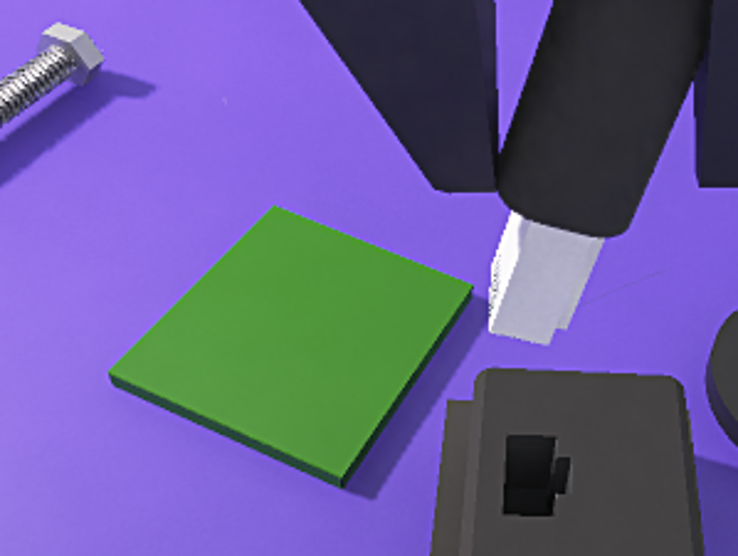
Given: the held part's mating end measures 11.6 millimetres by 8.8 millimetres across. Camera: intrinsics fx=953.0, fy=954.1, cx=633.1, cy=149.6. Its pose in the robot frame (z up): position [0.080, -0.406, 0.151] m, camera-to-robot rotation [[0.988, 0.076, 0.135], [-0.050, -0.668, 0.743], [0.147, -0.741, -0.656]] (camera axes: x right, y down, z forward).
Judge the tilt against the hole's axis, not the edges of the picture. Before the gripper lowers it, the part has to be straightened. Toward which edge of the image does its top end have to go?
Left
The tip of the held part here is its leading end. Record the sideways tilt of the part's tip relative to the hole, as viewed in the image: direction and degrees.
Left, 12°
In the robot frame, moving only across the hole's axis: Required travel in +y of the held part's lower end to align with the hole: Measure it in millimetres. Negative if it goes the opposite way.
0.1
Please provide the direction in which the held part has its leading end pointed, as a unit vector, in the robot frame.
[-0.23, -0.24, -0.94]
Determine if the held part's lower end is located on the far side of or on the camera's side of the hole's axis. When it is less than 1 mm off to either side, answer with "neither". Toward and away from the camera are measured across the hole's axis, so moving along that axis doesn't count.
neither
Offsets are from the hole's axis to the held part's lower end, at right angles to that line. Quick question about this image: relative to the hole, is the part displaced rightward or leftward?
It's displaced leftward.
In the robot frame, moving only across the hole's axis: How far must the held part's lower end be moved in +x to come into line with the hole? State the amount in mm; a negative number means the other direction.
4.1
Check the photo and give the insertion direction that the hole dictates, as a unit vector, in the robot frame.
[0.00, 0.00, -1.00]
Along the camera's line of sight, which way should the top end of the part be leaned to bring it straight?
Toward the camera
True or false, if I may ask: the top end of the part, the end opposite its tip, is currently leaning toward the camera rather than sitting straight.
False
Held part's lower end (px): (518, 306)
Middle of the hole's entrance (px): (530, 474)
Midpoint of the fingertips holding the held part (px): (598, 182)
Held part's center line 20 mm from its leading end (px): (576, 157)
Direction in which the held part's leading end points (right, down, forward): [-0.35, 0.84, 0.41]
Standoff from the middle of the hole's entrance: 36.2 mm
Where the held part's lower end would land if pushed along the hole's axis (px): (500, 474)
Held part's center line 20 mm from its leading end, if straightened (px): (531, 178)
